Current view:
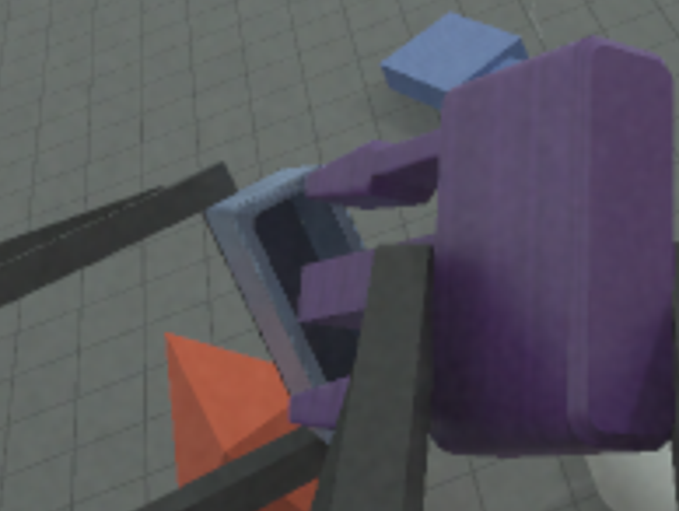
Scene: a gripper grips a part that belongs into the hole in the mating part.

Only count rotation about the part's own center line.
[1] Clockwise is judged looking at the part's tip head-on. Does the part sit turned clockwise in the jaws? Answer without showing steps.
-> No
